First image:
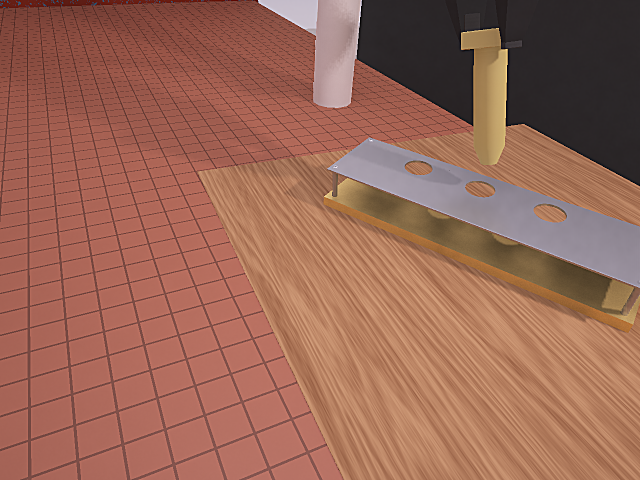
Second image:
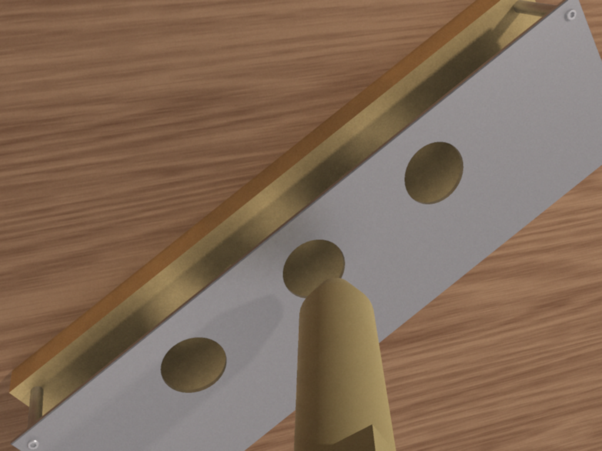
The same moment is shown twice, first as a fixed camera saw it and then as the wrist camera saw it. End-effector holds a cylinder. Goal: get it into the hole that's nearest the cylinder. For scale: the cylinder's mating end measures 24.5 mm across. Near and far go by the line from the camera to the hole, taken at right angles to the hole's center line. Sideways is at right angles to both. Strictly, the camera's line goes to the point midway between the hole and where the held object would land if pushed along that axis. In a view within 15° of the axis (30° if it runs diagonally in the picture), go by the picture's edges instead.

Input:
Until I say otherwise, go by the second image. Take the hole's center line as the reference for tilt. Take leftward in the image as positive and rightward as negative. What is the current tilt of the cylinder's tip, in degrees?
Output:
-16°
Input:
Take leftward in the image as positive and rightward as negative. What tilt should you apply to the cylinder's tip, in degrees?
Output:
16°
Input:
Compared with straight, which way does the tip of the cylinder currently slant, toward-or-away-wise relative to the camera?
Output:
Away from the camera
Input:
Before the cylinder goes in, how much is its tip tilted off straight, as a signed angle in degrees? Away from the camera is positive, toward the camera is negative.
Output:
+11°
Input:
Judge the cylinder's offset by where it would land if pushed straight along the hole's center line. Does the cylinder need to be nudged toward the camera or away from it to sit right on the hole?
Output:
Away from it
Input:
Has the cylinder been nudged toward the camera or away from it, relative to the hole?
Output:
Toward it
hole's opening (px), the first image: (480, 188)
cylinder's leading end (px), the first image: (488, 163)
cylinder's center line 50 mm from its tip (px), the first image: (489, 101)
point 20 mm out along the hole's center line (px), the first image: (485, 168)
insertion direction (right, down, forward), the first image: [0.00, 0.77, 0.64]
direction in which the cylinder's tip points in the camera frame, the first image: [0.11, 0.92, 0.36]
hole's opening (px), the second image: (314, 269)
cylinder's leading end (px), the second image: (335, 293)
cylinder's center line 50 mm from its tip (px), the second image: (340, 385)
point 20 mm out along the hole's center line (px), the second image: (332, 294)
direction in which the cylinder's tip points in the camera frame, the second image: [0.01, -0.41, 0.91]
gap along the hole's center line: 24.4 mm
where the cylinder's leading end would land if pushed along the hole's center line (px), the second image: (312, 262)
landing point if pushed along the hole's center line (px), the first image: (482, 187)
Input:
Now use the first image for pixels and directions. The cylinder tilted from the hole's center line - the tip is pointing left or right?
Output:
right
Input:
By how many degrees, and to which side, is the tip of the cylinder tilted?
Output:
12° to the right
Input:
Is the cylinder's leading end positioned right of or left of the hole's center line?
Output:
right
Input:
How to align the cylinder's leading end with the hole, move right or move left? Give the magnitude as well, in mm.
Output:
left, 1.7 mm
